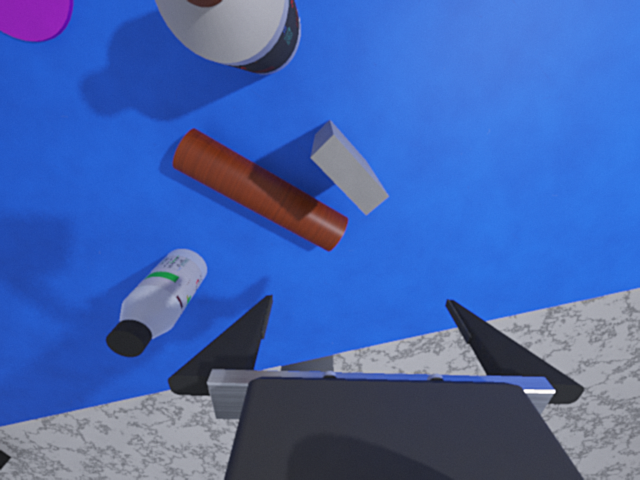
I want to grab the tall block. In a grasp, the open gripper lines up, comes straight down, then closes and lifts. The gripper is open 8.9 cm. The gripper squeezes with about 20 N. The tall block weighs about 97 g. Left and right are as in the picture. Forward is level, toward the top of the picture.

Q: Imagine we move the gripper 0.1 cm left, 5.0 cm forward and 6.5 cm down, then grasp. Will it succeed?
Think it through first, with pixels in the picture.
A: Open fingertips: (281, 170) and (421, 174)
Their height above the table: 10.3 cm
Way in: clear.
The fingers overlap it by 0.6 cm from their tips.
Width at the pads: 3.0 cm
Once gripped, the pads press on it about 20° from head-on.
Weight: about 97 g
Center of mass: (345, 159), 0.4 cm horizontally from the middle of where it's gripped
The pads can hold that.
Answer: Yes.

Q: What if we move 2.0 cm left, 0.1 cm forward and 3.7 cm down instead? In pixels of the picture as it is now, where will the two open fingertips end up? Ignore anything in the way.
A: (249, 259) and (391, 262)

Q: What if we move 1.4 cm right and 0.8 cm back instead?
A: (299, 309) and (468, 313)

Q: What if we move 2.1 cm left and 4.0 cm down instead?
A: (249, 257) and (388, 261)

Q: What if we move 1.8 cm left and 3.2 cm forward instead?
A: (229, 242) and (420, 247)
